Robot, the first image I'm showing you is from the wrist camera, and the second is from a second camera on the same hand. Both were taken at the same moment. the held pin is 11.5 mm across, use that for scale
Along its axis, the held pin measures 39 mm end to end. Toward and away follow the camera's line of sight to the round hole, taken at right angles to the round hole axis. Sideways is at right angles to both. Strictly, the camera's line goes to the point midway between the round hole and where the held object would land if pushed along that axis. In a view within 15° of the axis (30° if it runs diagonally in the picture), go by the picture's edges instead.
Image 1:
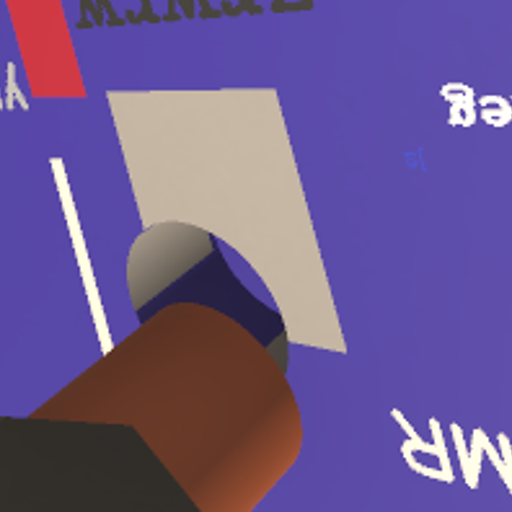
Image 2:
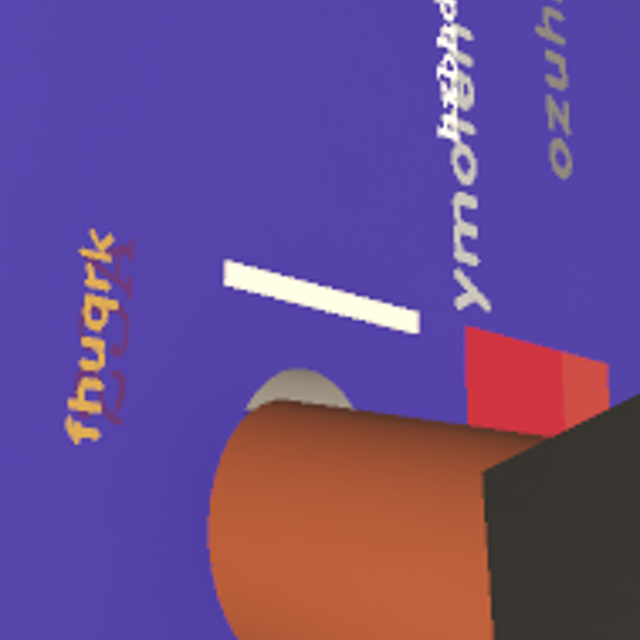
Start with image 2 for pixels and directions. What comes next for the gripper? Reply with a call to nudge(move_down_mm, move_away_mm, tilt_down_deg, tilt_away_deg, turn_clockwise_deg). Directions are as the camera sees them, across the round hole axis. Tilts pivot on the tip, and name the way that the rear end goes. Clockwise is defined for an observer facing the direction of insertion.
nudge(-1.5, 4.0, 0, 0, 0)
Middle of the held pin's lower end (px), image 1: (218, 388)
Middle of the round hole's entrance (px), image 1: (202, 311)
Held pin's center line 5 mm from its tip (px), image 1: (173, 431)
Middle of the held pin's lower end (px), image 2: (287, 530)
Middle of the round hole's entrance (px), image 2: (305, 501)
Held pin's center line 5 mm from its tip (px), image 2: (385, 553)
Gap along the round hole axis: 1.9 mm
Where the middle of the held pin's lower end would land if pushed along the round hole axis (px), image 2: (253, 522)
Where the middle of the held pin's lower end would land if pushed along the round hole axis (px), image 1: (234, 373)
